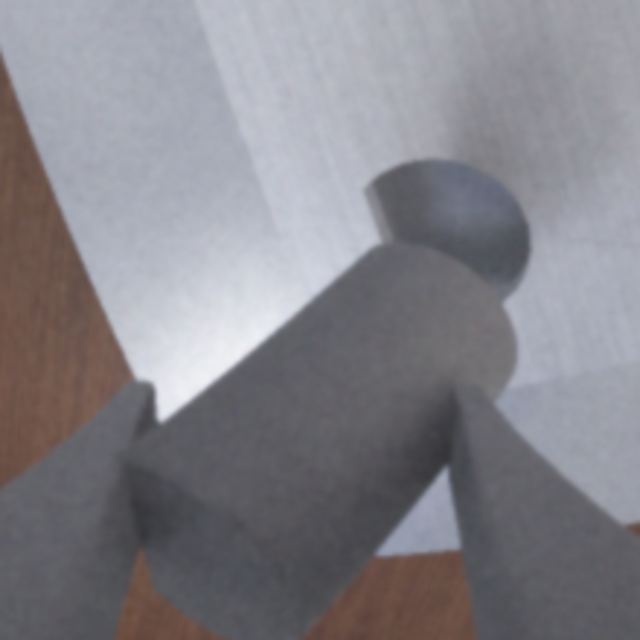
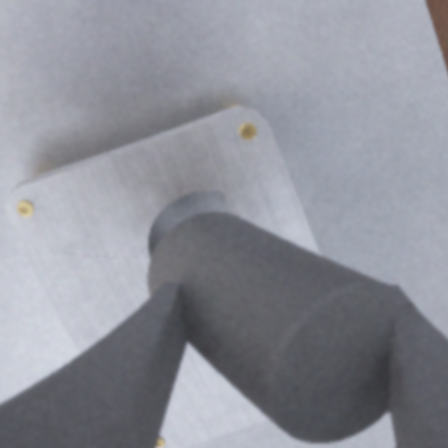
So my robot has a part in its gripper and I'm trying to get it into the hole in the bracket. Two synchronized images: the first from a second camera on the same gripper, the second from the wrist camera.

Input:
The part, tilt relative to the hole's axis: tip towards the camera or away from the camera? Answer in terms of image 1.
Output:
Towards
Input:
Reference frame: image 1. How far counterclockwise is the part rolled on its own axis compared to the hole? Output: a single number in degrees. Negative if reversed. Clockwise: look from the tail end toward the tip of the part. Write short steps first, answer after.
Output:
Across its tip, its midline runs from (363, 306) to (494, 345)
Matched to the hole, that would run from (367, 325) to (491, 325)
So it's rolled about 19° clockwise
=> -19
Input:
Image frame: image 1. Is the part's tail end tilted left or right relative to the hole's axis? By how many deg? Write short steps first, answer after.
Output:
Tip at (426, 325)
50 mm back along its center line: (190, 559)
If it were straight, that would be at (330, 582)
The difference has a component of 142.4 px left
At about 10.09 px/mm, that's 142.4 / 10.09 = 14.1 mm
Its tail end leans asin(14.1 / 50) = 16° that way, so its tip points right
=> 16 deg left
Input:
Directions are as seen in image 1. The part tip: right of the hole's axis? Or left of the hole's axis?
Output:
Right
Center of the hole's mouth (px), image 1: (437, 244)
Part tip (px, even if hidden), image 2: (209, 272)
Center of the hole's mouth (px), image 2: (208, 246)
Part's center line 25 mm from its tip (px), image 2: (267, 313)
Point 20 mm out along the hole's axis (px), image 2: (218, 282)
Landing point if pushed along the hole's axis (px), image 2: (199, 236)
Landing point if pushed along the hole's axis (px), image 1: (449, 259)
